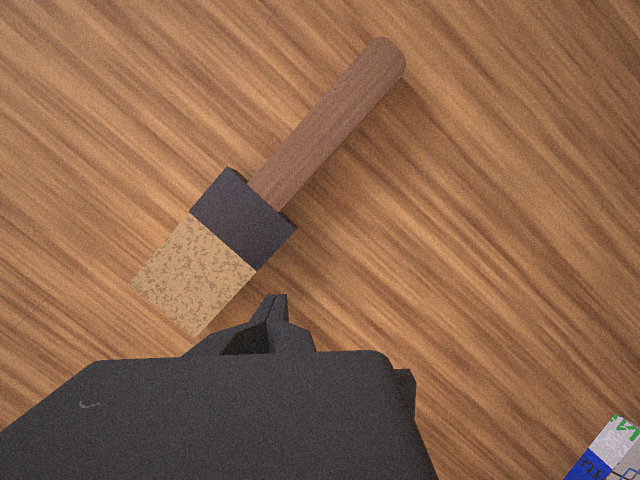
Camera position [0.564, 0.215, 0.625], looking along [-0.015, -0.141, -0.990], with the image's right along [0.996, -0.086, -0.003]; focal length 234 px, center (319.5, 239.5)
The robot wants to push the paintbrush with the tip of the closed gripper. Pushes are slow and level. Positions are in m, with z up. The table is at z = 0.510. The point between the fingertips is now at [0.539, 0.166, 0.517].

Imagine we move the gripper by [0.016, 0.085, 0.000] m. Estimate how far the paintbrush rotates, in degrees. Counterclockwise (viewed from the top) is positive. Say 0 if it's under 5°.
13

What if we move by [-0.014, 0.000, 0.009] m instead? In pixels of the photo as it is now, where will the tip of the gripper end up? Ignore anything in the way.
[243, 323]
